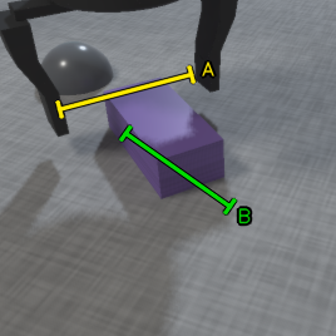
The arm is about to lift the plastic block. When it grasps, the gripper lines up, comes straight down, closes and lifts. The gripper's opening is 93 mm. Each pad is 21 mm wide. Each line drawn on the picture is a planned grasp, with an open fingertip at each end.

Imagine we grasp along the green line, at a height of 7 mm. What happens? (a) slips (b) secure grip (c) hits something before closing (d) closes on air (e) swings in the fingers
c
